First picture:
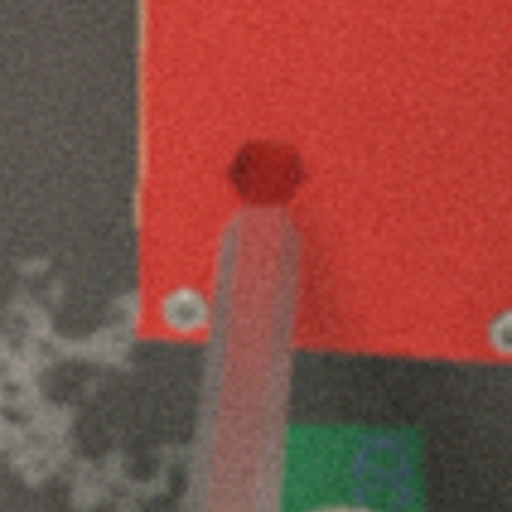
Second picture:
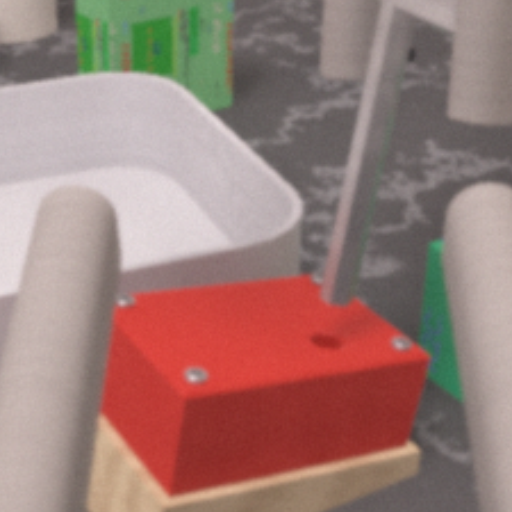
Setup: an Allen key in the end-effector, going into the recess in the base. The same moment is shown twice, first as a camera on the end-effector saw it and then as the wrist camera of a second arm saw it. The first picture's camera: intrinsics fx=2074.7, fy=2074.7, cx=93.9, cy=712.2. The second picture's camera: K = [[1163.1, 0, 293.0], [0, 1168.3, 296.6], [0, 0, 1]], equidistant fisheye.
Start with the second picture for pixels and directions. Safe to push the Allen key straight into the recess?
Yes. It's lined up and straight, so push it straight in.
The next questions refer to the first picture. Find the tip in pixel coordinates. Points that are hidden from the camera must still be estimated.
(261, 234)
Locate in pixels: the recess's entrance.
(267, 177)
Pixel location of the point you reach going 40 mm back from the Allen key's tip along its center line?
(235, 485)
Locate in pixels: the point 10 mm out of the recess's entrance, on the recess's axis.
(261, 230)
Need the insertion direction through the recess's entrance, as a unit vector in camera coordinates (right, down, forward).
[0.11, -0.72, 0.68]
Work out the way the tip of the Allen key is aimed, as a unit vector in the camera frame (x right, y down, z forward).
[0.11, -0.72, 0.68]
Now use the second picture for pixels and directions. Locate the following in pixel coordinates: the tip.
(336, 300)
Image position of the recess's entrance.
(327, 339)
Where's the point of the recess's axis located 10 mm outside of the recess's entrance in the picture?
(335, 303)
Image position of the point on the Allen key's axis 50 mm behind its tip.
(379, 102)
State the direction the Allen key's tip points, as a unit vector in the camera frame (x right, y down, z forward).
[-0.18, 0.89, 0.42]
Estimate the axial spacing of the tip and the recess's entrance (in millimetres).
10.6 mm
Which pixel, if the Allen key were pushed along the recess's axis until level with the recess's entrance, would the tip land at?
(327, 339)
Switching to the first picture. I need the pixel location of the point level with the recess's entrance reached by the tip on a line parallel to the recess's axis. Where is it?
(267, 177)
